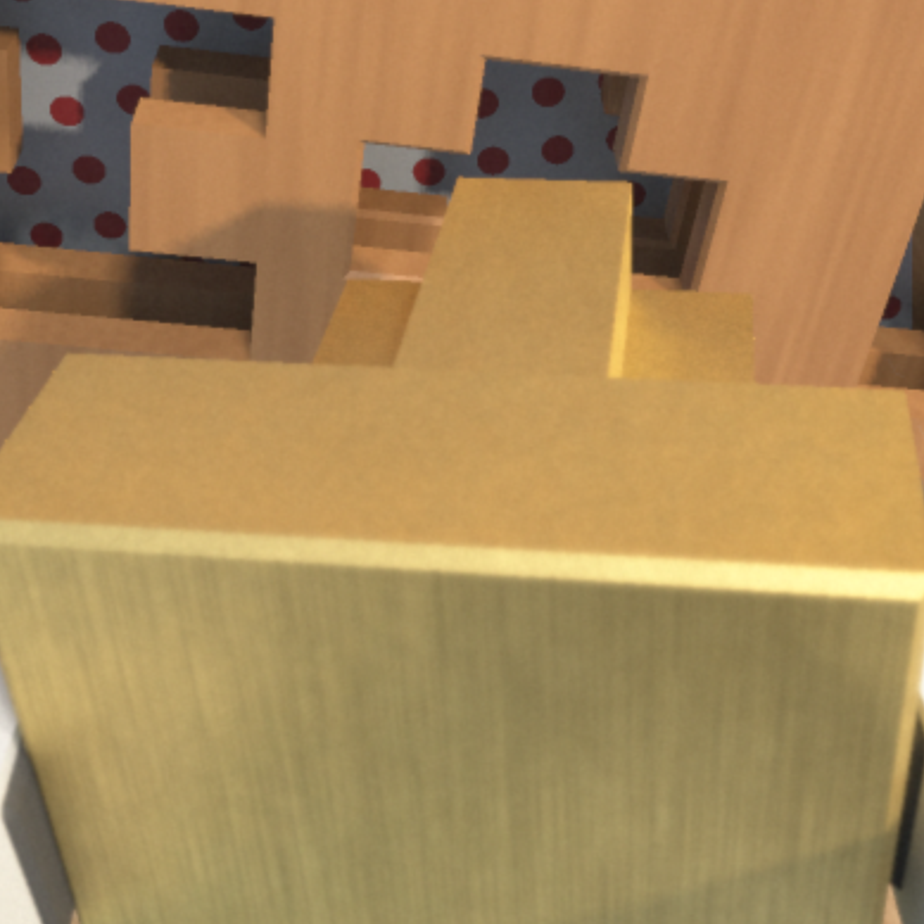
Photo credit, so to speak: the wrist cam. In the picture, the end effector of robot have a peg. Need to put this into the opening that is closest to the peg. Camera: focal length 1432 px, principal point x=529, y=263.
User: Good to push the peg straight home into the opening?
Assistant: Not yet. Swing the peg's rear end 10° right and 3° away from the camera, pivoting on its tip. Roll it 11° clockwise, as seen from its rear end. Then guide it straight in.
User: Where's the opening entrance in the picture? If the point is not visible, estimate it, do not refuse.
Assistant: x=533, y=230
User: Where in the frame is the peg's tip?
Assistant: x=548, y=354
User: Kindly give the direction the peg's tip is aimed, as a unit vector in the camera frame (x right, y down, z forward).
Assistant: [0.12, -0.51, 0.85]
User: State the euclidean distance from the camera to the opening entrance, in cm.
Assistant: 16.9 cm
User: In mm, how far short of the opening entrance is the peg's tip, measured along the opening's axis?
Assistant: 24.3 mm
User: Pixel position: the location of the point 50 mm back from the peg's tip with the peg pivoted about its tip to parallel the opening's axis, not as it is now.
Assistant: x=600, y=755
